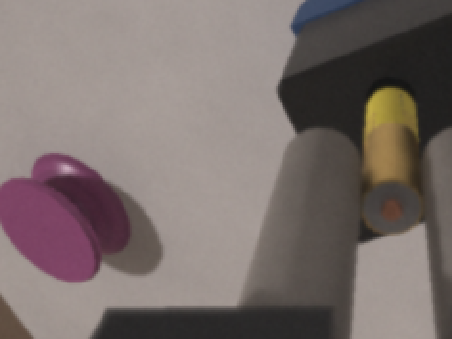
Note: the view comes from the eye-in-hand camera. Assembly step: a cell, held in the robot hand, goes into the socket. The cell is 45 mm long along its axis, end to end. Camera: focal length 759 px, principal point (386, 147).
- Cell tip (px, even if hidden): (390, 110)
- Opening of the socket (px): (390, 100)
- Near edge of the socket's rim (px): (390, 76)
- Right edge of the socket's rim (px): (415, 100)
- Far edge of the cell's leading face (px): (391, 131)
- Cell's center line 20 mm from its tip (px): (391, 148)
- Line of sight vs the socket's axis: 20.5°
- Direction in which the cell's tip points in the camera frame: [0.00, -0.41, 0.91]
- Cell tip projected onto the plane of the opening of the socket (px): (390, 86)
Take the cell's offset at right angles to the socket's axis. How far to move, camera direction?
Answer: 3 mm away from the camera.
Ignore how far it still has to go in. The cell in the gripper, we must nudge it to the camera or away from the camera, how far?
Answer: Away from the camera, 3 mm.
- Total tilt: 0.1°
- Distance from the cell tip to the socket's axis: 3 mm
